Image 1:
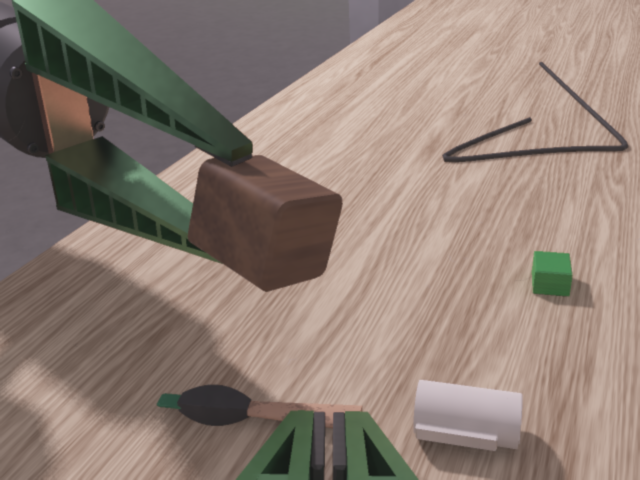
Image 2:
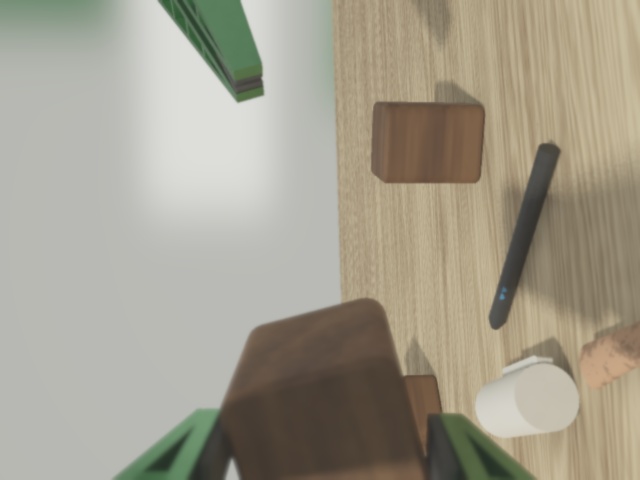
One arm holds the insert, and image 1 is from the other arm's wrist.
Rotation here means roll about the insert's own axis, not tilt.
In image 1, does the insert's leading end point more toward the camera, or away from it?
toward

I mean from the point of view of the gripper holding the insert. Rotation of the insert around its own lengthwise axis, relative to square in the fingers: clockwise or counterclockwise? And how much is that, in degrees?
16 degrees counterclockwise
